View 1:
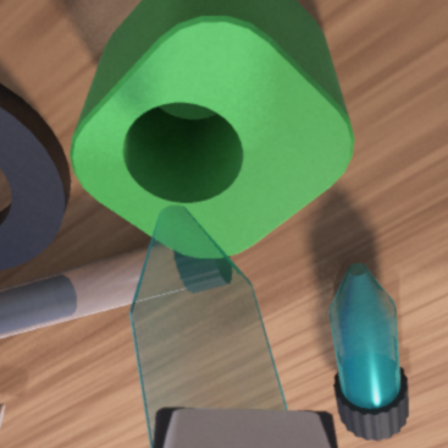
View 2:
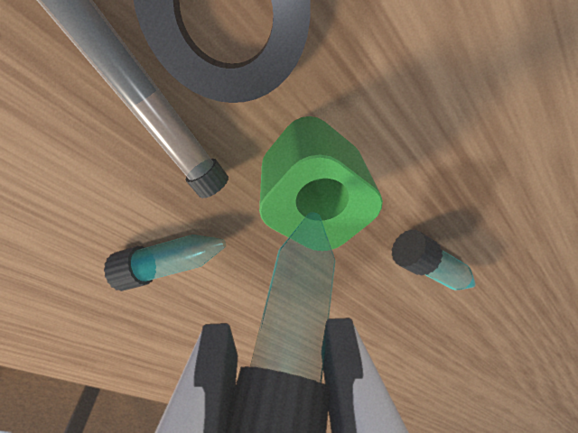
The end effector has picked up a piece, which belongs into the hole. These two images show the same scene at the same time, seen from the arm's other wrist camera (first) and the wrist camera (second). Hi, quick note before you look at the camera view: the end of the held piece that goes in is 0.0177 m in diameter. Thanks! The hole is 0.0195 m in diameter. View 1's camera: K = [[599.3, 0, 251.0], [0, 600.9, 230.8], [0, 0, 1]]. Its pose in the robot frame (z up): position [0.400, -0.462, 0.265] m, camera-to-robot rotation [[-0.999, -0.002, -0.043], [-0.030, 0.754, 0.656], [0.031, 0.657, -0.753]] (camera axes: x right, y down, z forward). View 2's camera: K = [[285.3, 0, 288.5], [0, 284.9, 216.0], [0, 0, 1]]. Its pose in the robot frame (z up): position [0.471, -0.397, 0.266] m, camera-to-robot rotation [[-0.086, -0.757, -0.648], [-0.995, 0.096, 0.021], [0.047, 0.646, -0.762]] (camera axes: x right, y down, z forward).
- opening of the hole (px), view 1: (183, 156)
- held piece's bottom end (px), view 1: (173, 213)
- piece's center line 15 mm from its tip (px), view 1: (191, 298)
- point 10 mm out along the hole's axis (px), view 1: (179, 193)
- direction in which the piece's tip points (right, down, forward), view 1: [-0.24, -0.81, 0.53]
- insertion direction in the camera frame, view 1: [-0.03, -0.66, 0.75]
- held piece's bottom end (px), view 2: (313, 216)
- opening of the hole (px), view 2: (322, 200)
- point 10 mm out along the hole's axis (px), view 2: (326, 218)
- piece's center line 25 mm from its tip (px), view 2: (301, 285)
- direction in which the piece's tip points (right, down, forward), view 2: [0.19, -0.80, 0.57]
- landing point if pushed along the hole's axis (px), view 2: (310, 199)
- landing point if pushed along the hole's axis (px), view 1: (176, 176)
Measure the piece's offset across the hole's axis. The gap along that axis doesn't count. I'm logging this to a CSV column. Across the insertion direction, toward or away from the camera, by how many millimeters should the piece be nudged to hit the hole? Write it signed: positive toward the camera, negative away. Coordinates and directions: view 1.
4.3
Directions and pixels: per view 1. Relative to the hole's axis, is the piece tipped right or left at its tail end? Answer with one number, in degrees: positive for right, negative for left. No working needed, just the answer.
15
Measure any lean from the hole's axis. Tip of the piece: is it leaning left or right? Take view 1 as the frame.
Left.
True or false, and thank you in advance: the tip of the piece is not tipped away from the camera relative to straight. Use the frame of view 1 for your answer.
True
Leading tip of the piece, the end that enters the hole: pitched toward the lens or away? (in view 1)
Toward the lens
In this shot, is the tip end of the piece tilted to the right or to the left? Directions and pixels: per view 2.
It's tilted to the right.
